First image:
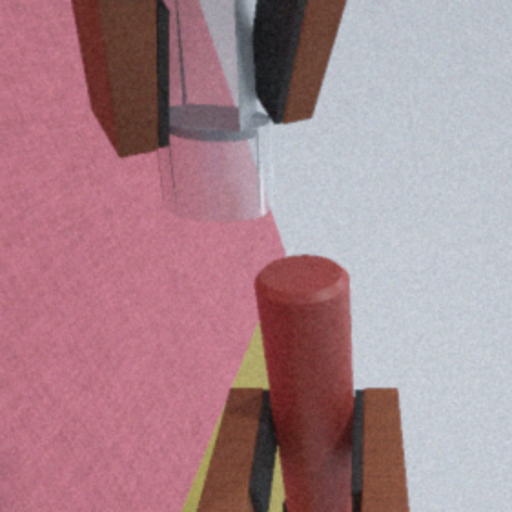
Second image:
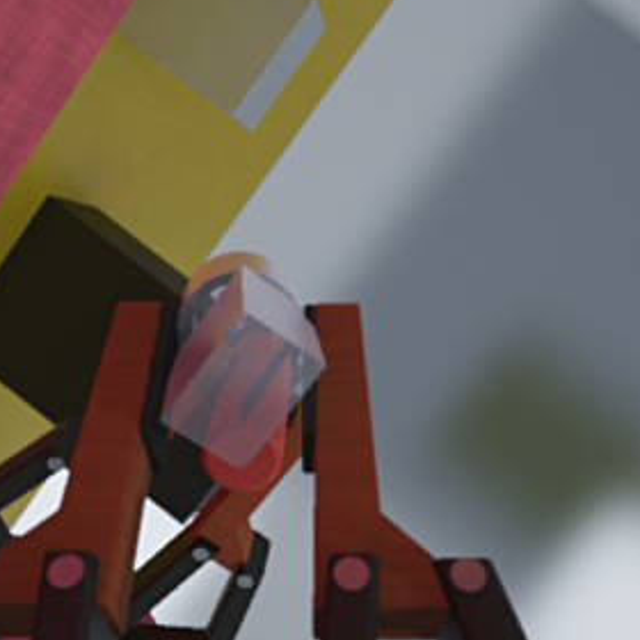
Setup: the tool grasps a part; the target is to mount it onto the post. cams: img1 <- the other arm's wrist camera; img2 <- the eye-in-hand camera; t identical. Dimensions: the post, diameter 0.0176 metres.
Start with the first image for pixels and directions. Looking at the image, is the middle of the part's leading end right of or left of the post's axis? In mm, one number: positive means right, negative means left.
-14

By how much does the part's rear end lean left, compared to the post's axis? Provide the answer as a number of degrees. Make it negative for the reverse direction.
-5.2

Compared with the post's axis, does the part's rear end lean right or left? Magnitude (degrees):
right, 5.2°

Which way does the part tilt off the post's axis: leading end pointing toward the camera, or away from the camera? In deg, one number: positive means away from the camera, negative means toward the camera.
-3.1

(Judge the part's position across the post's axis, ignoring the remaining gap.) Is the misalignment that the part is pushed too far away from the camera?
Yes

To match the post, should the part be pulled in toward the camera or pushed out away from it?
Pulled in

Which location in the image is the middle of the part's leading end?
(218, 204)

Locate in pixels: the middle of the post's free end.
(301, 273)

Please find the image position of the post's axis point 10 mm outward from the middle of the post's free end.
(296, 219)

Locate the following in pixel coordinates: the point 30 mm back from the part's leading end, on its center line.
(206, 39)

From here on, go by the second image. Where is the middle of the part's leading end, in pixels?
(240, 307)

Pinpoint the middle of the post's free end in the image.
(241, 459)

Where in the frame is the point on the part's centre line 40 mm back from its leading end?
(242, 381)

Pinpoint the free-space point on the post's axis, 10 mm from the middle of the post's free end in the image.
(237, 482)

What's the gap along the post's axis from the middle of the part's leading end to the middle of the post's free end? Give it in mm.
1 mm

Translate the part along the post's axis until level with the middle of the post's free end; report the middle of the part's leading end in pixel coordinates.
(241, 305)

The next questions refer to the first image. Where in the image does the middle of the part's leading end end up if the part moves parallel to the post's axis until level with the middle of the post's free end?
(219, 210)
